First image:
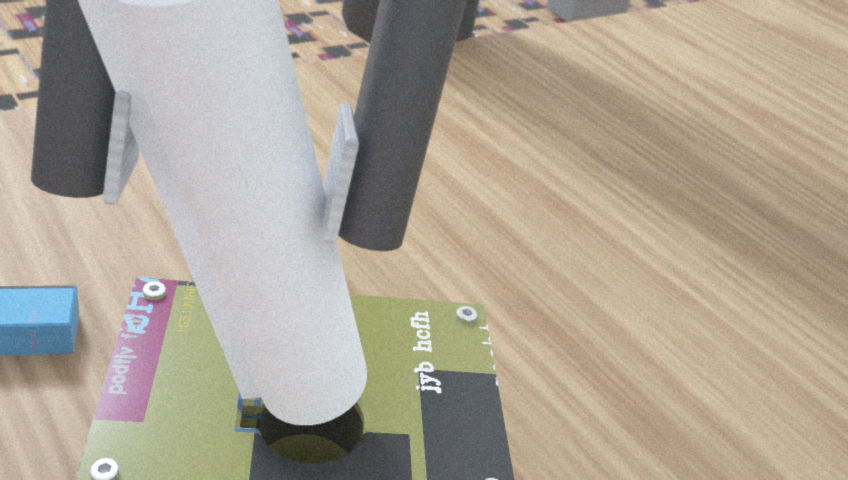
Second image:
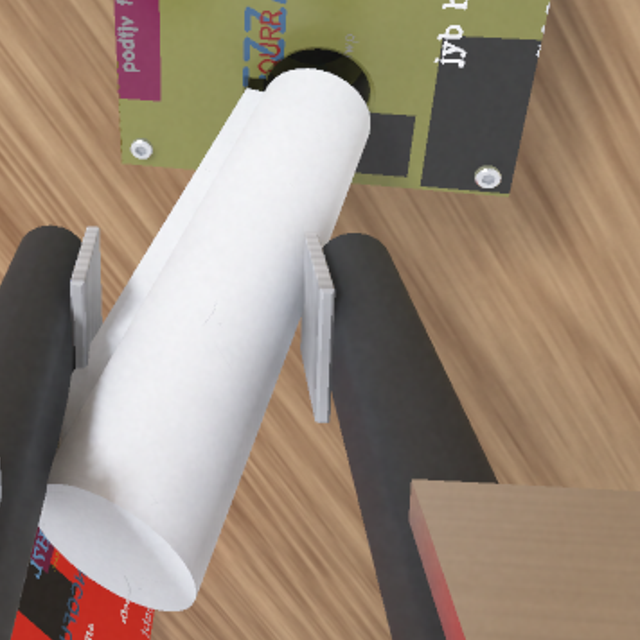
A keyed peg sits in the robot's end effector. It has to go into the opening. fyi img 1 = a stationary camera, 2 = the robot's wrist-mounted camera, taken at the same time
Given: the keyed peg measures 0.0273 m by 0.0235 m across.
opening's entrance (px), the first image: [312, 417]
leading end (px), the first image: [313, 379]
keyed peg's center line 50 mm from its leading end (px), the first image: [261, 209]
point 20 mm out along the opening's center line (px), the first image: [320, 354]
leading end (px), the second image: [315, 114]
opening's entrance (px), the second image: [316, 96]
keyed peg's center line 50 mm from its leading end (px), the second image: [236, 280]
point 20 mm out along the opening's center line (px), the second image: [318, 145]
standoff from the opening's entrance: 10.5 mm
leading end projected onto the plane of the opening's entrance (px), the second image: [314, 90]
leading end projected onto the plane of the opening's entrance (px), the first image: [309, 411]

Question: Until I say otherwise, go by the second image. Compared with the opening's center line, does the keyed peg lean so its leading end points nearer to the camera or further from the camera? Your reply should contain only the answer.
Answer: nearer

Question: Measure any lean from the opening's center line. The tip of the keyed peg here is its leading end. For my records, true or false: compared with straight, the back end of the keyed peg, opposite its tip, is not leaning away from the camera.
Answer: False

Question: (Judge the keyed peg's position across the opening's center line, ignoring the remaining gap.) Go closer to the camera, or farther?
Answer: Farther.

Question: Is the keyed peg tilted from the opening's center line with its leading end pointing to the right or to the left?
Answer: right

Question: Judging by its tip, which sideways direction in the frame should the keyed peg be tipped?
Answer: Left

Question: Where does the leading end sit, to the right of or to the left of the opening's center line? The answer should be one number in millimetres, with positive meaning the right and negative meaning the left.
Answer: -0.4
